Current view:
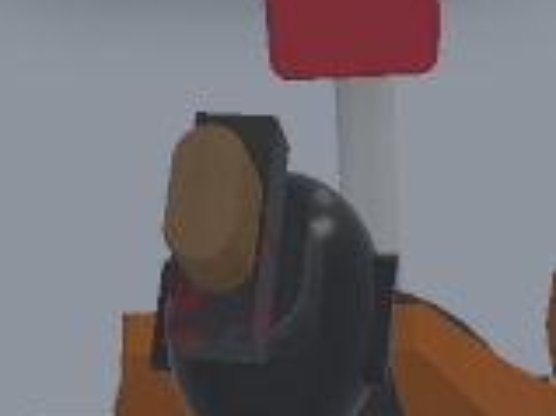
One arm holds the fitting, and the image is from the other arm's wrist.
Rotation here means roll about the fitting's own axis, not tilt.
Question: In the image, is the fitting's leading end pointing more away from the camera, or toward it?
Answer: Toward
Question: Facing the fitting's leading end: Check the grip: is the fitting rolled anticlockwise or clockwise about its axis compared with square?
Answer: Clockwise
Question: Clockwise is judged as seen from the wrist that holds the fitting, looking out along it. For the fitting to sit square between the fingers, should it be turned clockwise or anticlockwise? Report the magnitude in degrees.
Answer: Clockwise, 6°
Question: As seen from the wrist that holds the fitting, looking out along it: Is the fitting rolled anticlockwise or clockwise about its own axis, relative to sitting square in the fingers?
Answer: Anticlockwise
